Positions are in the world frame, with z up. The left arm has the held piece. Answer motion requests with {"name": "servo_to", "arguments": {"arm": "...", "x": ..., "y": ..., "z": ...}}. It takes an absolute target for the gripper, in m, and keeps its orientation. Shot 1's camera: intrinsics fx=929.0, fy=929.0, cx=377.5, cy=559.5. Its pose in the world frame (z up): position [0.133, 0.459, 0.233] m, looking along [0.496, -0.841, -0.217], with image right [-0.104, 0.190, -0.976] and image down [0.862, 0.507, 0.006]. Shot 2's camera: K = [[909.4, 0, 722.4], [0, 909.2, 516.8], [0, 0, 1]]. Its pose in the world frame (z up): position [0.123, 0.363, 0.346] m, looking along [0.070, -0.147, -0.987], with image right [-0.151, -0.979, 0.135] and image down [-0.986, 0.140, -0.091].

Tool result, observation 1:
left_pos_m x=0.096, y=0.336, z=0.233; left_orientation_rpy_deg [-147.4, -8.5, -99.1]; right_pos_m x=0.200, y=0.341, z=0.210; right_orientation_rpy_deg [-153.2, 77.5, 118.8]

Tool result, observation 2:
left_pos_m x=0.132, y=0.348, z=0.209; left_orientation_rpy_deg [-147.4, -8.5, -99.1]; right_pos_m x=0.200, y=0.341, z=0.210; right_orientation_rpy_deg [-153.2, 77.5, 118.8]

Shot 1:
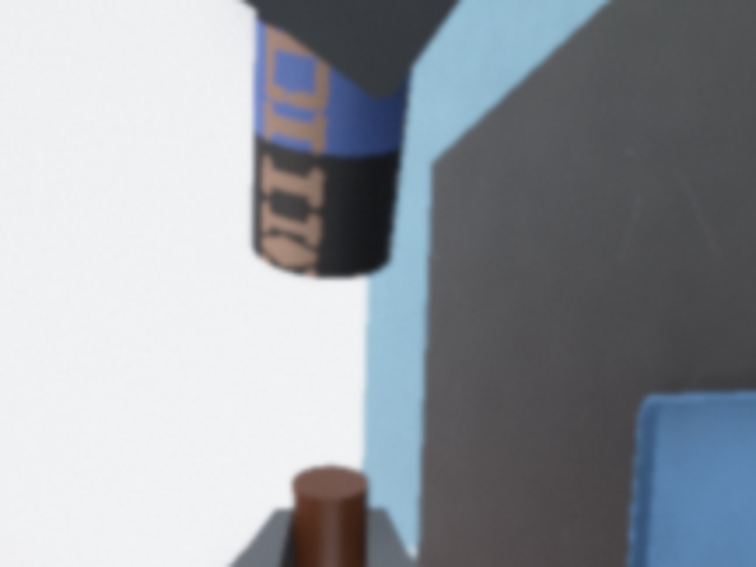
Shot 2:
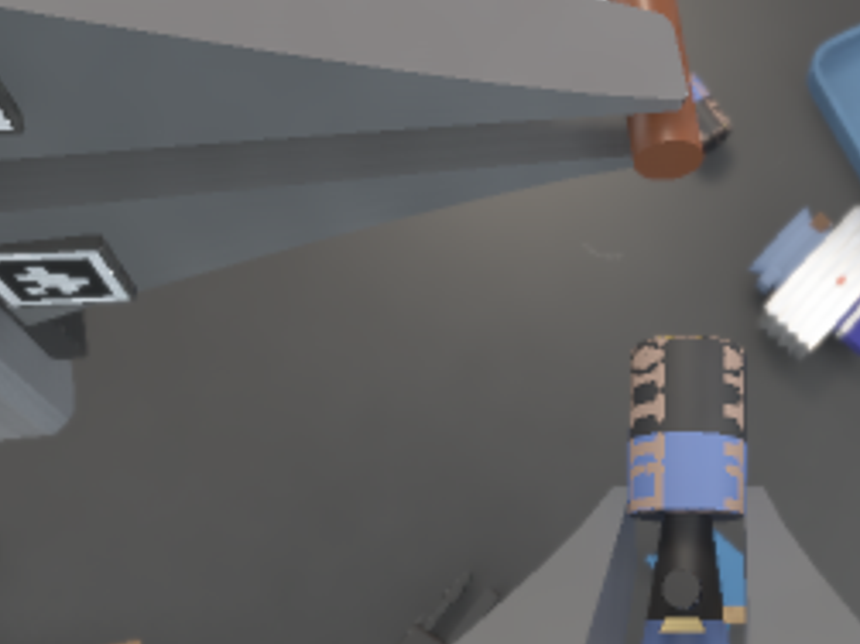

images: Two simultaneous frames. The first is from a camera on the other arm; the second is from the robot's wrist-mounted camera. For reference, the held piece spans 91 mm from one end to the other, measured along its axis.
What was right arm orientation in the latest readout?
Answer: [-153.2, 77.5, 118.8]
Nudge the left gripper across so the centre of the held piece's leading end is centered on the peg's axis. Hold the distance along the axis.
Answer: {"name": "servo_to", "arguments": {"arm": "left", "x": 0.132, "y": 0.346, "z": 0.208}}
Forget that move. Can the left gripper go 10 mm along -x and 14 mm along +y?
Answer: {"name": "servo_to", "arguments": {"arm": "left", "x": 0.122, "y": 0.362, "z": 0.209}}
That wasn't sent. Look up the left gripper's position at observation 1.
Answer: x=0.096, y=0.336, z=0.233
